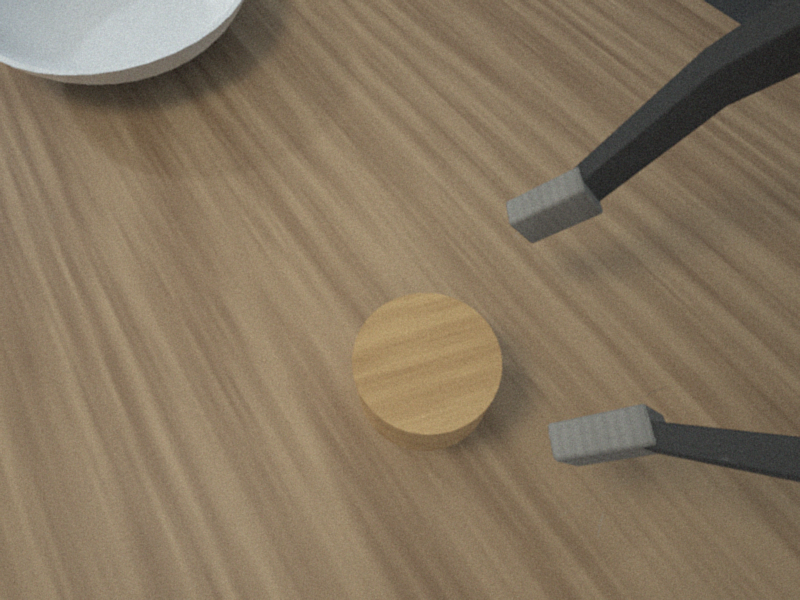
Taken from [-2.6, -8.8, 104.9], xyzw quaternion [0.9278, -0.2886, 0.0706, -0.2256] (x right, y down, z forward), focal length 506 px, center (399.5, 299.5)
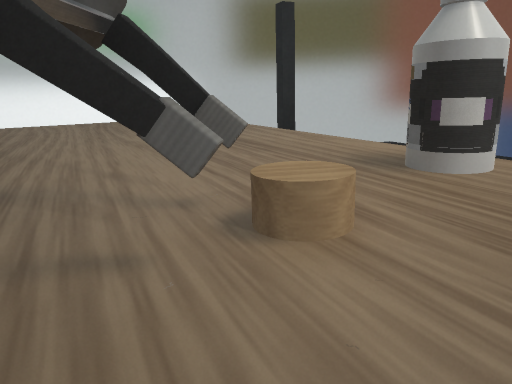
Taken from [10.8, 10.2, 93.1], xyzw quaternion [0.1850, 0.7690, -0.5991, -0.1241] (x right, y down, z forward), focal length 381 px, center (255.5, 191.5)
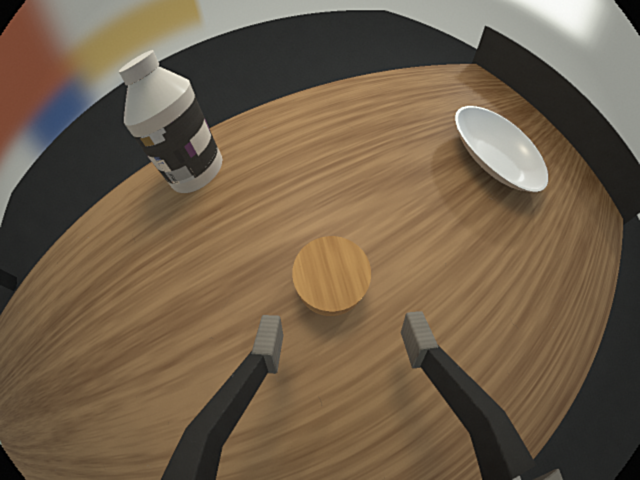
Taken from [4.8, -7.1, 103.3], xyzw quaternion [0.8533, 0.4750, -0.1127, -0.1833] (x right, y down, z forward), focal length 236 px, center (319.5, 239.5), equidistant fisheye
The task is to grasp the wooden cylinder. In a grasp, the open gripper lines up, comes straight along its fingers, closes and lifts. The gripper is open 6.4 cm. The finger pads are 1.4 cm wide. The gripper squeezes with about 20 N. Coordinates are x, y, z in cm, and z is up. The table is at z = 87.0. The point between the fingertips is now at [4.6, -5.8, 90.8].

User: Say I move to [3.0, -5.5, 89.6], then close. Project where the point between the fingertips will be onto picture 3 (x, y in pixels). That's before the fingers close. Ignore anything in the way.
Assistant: [331, 301]

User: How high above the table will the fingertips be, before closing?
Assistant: 2.6 cm

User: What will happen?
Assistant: It slips out as the fingers close.

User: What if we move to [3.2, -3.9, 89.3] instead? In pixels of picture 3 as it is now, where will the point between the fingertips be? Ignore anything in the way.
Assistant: [355, 292]

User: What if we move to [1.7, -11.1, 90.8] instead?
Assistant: [231, 328]

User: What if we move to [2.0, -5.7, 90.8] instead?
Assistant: [320, 284]

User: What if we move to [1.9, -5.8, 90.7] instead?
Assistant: [316, 285]
